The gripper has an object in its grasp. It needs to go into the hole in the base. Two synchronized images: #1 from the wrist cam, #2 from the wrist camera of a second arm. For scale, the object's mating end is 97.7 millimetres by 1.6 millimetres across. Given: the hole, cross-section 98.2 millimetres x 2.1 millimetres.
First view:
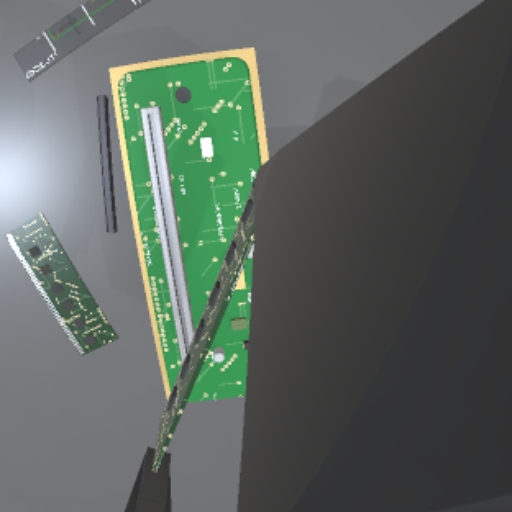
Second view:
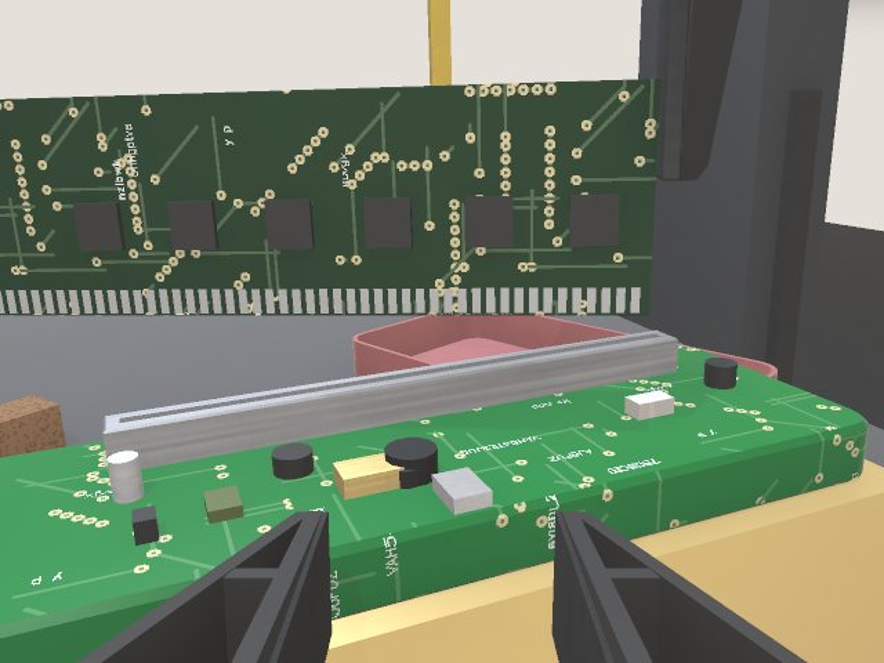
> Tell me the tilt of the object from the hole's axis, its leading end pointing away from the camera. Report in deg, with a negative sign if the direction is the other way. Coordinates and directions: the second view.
0

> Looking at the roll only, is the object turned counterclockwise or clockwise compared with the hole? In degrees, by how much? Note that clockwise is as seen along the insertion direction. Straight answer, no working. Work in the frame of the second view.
Clockwise, 28°

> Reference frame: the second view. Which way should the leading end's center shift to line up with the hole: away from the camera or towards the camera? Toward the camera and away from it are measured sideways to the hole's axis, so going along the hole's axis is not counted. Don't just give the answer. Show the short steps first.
The second view: leading end at x=307, y=314, hole at x=423, y=372
The first view: leading end at x=204, y=313, hole at x=170, y=246
Let g be the gap along the axis, d the offset away from the second view's camera, and s the offset to the right in the second view
s ≈ -17.9 mm
In the second view it looks 9.1 mm out along the axis: 0.94 g + 0.33 d + 0.02 s = 9.1
In the first view it looks 18.3 mm across the axis (right is positive): -0.99 d - 0.16 s = 18.3
Solving: g = 15.5 mm, d = -15.6 mm
Answer: Away

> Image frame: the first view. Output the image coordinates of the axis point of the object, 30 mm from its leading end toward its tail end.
x=203, y=354

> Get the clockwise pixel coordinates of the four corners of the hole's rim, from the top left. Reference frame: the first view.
x=148, y=119, x=153, y=118, x=191, y=358, x=186, y=358

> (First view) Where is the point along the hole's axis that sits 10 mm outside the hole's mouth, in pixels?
x=168, y=254

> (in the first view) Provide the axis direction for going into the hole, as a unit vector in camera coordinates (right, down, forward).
[0.00, -0.24, 0.97]

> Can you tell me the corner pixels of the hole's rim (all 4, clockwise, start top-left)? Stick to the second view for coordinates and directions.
x=134, y=416, x=645, y=335, x=652, y=338, x=134, y=420

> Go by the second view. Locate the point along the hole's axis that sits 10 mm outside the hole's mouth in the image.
x=421, y=316

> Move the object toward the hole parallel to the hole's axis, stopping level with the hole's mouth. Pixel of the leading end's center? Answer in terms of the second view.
x=314, y=412

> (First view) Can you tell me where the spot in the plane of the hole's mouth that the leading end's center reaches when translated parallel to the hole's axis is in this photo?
x=205, y=297

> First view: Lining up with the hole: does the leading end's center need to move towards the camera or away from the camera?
Towards

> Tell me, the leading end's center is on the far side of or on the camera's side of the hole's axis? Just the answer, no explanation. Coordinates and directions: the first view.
Far side
